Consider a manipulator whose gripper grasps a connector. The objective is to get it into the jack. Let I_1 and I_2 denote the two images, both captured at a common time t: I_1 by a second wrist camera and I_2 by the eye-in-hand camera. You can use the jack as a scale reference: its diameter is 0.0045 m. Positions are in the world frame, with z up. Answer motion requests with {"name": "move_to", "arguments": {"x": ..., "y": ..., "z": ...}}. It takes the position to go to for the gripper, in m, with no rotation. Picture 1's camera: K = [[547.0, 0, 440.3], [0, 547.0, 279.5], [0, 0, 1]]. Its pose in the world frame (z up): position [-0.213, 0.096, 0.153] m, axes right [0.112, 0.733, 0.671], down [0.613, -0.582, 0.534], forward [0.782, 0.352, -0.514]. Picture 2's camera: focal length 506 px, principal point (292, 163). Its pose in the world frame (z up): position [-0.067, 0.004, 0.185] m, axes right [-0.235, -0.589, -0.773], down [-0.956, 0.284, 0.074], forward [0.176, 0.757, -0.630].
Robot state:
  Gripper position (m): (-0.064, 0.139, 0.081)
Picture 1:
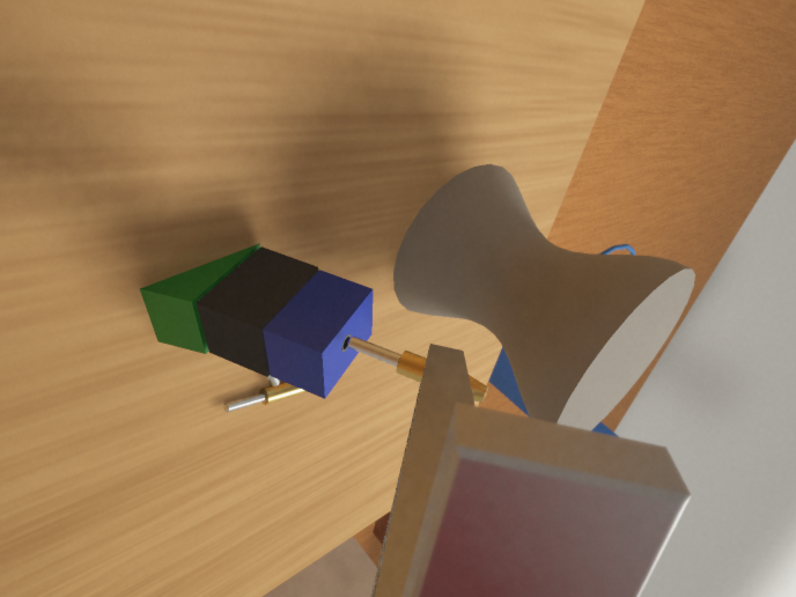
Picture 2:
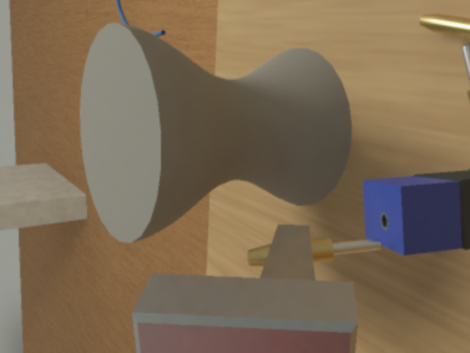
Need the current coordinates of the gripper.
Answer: (-0.064, 0.139, 0.081)
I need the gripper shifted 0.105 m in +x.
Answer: {"name": "move_to", "arguments": {"x": 0.041, "y": 0.139, "z": 0.081}}
